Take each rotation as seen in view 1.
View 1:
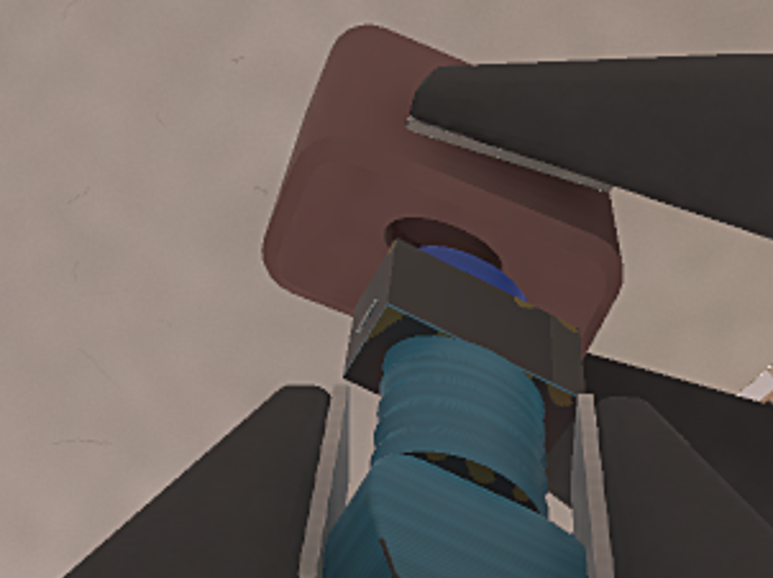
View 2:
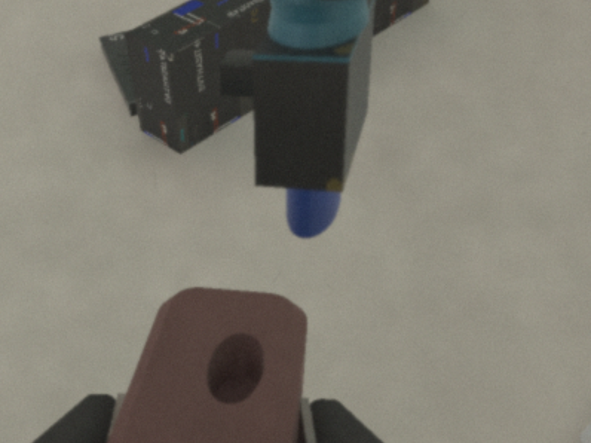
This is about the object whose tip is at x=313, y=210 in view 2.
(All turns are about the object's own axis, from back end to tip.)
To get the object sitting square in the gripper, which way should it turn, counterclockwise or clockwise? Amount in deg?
counterclockwise, 27 degrees
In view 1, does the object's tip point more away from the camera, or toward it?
away
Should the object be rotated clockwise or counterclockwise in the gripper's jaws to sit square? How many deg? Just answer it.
counterclockwise, 27 degrees
